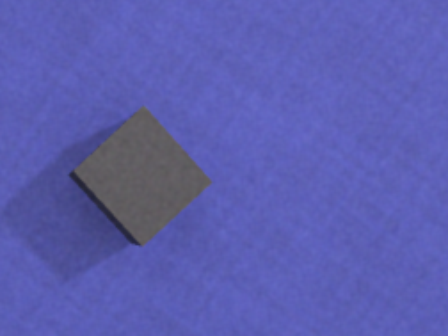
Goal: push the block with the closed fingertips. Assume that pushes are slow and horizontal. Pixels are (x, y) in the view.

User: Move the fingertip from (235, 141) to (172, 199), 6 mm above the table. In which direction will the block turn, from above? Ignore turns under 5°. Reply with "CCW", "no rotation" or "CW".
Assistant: CW
